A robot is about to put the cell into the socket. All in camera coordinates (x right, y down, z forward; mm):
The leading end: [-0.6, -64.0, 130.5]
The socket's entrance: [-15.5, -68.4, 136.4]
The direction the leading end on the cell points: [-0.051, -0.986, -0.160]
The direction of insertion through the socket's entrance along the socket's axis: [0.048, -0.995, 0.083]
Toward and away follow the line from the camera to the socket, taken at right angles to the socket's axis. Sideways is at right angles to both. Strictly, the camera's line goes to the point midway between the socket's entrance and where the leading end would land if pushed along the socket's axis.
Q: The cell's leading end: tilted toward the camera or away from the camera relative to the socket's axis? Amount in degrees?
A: Toward, 13°
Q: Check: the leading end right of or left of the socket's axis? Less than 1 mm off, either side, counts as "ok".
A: Right
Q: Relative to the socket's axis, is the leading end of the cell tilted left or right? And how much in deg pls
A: Left, 7°
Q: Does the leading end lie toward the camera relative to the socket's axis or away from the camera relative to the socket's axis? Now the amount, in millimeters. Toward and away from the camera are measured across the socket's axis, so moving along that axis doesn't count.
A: Toward, 6.8 mm
